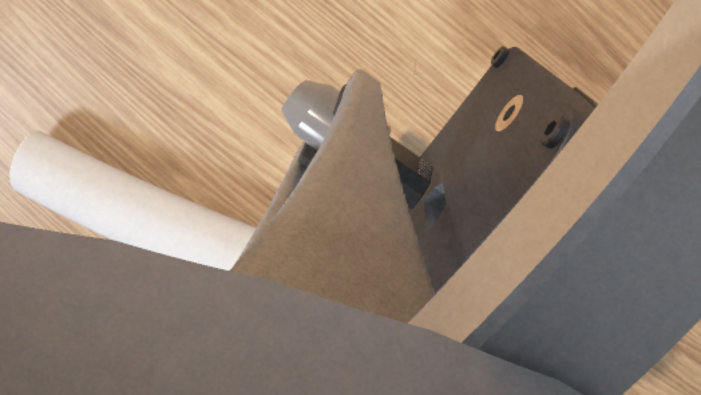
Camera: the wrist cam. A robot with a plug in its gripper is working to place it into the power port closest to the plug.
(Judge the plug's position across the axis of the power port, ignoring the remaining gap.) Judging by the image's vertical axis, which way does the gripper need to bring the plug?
Down
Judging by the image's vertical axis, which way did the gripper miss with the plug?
Up
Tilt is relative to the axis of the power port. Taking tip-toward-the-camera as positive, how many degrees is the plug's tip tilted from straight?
8 degrees
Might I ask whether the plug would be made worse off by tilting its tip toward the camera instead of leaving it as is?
Yes
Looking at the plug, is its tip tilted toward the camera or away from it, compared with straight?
toward
